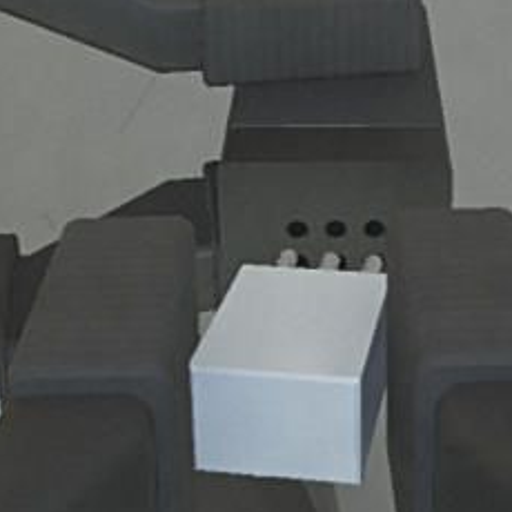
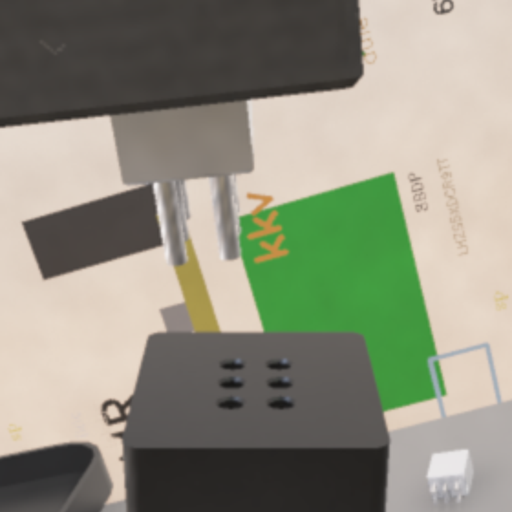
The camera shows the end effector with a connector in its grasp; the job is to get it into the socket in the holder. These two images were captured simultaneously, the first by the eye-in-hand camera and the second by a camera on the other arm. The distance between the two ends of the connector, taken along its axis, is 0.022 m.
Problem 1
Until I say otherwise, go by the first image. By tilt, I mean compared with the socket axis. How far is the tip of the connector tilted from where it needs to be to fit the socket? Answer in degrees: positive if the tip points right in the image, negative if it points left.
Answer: +9.3°
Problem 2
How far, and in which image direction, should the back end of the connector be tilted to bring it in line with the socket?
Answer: 9.3° to the right
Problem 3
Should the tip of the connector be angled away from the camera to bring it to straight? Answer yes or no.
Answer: no
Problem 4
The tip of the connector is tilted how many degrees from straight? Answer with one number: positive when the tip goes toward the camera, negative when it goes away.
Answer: -5.8°
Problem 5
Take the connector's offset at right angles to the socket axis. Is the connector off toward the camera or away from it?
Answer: toward
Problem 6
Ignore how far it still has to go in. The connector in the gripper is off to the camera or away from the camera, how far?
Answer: To the camera, 3.5 mm.
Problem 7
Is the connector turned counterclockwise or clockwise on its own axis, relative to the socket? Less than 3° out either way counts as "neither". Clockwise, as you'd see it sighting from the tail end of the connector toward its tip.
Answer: neither
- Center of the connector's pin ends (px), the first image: [331, 279]
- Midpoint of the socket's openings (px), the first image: [335, 247]
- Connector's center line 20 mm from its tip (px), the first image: [281, 408]
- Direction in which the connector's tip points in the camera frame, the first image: [0.17, -0.30, 0.94]
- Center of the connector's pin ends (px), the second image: [204, 236]
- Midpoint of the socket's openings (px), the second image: [256, 382]
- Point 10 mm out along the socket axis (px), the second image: [256, 248]
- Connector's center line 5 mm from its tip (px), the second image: [194, 165]
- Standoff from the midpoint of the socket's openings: 11.0 mm
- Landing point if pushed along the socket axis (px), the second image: [208, 384]
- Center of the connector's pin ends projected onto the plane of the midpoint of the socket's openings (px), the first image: [332, 213]
